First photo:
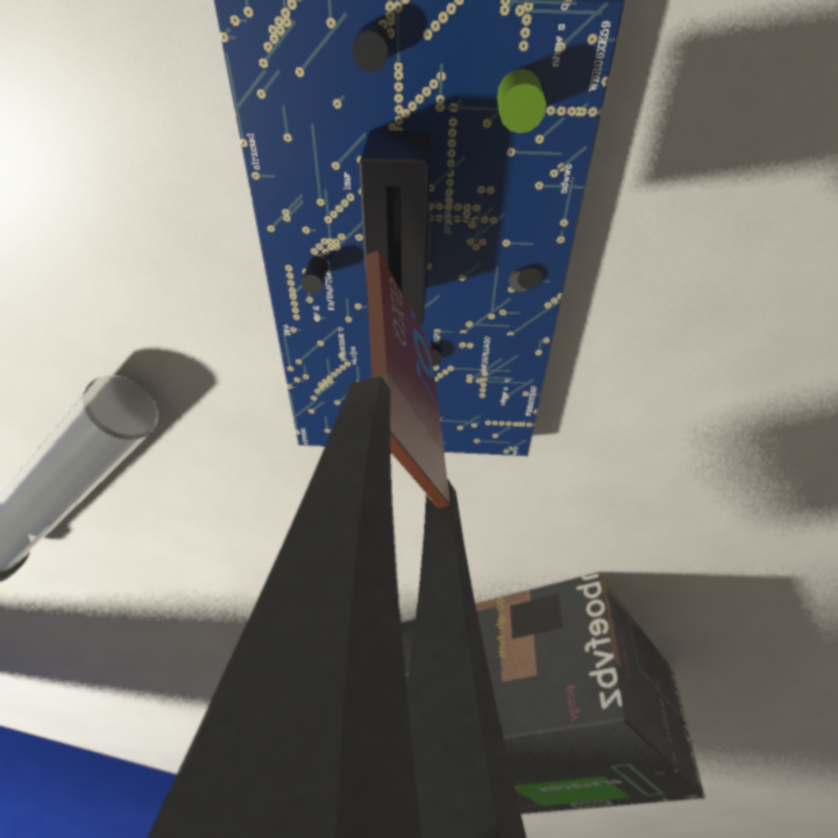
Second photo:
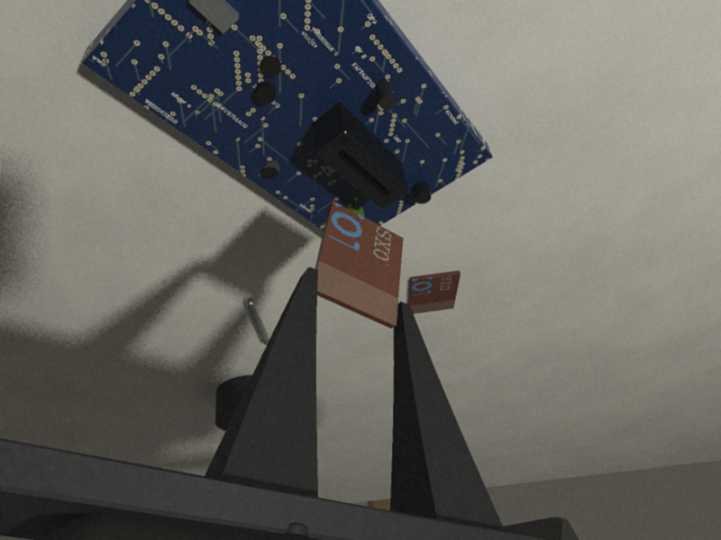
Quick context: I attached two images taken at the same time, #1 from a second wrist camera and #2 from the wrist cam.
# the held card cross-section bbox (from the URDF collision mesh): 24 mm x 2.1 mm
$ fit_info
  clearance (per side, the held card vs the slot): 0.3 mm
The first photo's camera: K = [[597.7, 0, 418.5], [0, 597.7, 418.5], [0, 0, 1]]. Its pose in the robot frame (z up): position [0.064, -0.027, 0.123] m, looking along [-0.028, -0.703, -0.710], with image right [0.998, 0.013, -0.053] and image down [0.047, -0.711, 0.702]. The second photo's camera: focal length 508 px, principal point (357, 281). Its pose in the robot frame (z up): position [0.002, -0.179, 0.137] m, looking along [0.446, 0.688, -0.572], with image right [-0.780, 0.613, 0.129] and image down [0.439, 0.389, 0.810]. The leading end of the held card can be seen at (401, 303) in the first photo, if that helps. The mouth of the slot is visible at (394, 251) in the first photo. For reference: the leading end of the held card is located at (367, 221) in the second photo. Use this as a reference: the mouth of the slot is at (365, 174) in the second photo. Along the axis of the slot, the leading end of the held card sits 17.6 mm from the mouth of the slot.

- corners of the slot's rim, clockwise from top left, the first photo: (385, 186), (401, 186), (402, 306), (389, 306)
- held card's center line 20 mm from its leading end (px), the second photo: (359, 273)
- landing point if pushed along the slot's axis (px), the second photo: (359, 179)
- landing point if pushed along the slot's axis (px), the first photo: (408, 250)
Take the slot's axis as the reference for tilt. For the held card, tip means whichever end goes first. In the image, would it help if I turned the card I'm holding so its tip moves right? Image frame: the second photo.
No
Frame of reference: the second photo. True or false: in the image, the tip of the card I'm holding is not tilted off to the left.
True
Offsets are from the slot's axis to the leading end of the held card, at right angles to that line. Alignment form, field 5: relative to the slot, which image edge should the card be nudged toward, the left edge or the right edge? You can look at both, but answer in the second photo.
Right edge
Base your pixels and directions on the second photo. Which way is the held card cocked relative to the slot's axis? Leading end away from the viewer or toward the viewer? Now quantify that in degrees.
7 degrees away
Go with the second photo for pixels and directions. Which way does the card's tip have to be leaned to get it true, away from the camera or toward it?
Toward
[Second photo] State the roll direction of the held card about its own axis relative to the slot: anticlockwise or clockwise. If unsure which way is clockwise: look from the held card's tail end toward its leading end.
anticlockwise
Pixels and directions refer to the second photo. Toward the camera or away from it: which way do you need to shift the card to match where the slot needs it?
Toward
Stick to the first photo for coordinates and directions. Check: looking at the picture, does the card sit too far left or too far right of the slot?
Too far right
